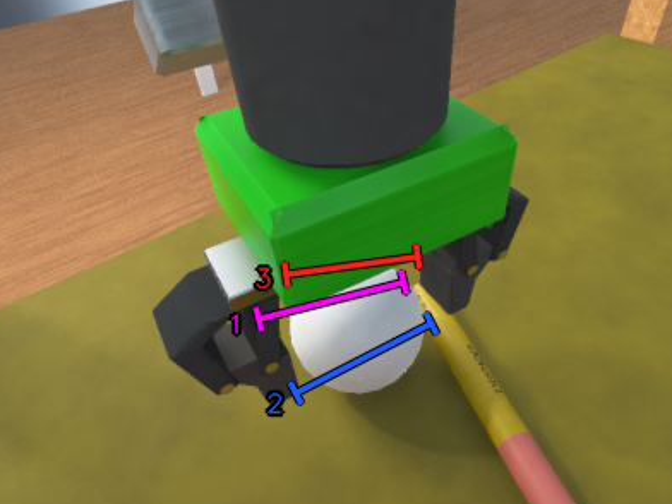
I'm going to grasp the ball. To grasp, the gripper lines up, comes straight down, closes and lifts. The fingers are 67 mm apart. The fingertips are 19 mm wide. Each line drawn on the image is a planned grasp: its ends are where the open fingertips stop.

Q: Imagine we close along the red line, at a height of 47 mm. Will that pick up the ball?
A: No
